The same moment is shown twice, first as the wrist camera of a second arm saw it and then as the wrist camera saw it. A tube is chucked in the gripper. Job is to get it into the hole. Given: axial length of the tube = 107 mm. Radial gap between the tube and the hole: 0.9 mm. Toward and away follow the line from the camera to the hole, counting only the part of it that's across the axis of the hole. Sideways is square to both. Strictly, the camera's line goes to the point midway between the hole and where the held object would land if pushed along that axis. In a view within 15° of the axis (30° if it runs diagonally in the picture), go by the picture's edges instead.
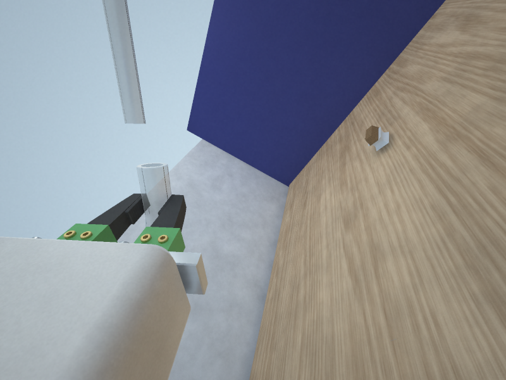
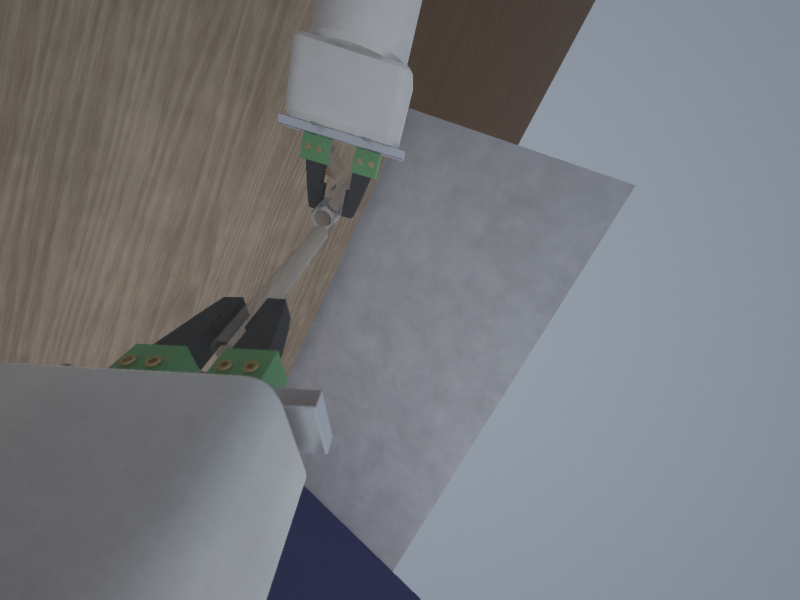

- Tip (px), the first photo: [135, 123]
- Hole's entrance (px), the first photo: [152, 165]
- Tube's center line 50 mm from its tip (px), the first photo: [116, 11]
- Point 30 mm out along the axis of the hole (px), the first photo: [143, 110]
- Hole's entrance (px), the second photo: [322, 218]
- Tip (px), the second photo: [320, 232]
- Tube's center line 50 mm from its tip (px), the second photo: [289, 271]
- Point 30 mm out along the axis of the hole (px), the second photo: [307, 235]
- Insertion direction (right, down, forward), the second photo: [0.10, -0.57, 0.81]
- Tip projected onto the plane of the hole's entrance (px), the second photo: [330, 219]
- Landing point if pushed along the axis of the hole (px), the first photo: [142, 165]
